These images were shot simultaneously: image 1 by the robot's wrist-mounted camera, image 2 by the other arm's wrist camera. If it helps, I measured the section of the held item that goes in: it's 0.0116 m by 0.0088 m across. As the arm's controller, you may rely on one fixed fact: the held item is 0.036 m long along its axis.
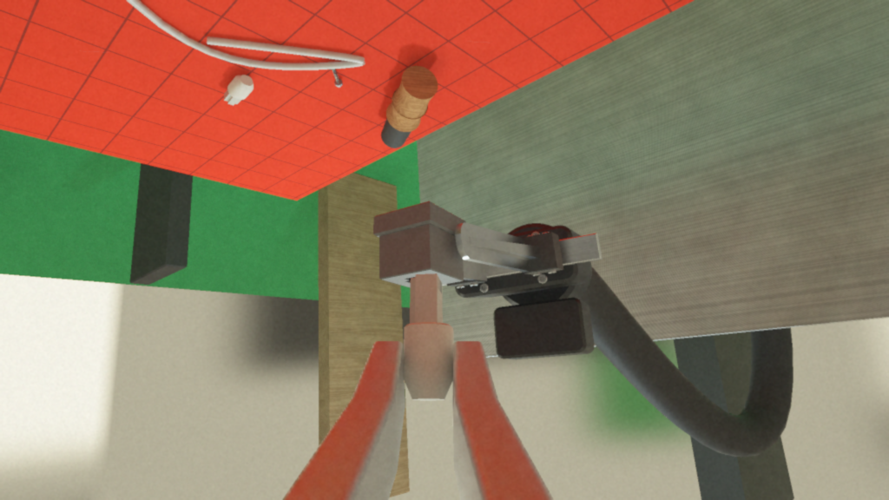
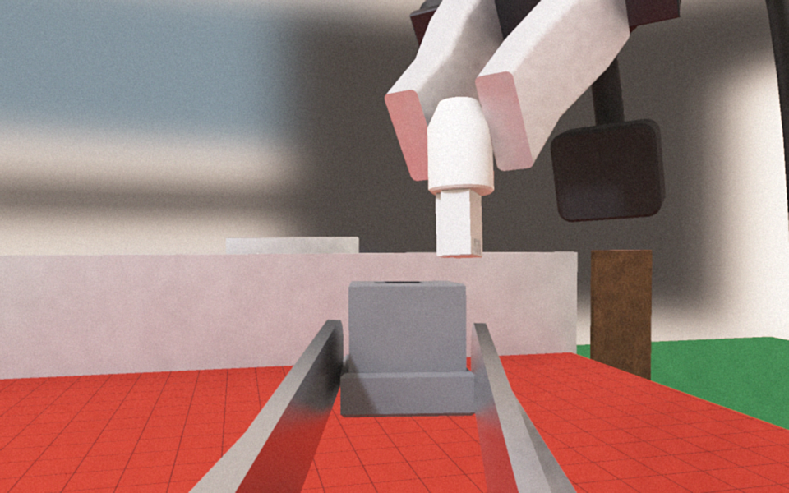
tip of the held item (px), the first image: (429, 278)
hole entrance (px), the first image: (422, 280)
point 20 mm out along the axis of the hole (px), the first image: (424, 336)
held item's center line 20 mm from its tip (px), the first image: (428, 343)
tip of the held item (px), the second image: (463, 256)
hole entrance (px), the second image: (403, 282)
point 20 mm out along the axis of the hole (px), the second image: (403, 183)
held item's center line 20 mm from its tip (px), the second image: (461, 171)
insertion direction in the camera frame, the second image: [0.00, 1.00, -0.03]
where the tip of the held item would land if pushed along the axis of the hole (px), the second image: (463, 279)
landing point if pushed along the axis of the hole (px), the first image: (428, 262)

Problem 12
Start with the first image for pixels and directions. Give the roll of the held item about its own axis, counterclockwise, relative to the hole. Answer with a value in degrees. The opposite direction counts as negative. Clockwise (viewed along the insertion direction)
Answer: -24

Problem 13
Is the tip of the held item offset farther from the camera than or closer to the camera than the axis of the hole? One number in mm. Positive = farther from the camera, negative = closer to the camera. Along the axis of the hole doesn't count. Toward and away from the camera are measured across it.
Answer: -24.0

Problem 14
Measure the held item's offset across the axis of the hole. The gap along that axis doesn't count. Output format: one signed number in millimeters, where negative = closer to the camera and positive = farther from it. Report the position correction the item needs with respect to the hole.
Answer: 24.0

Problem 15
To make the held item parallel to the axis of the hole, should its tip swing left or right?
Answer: left

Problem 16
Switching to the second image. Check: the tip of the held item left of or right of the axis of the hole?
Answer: right

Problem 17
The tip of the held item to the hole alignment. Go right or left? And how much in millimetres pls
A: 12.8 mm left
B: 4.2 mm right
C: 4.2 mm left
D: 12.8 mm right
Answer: A
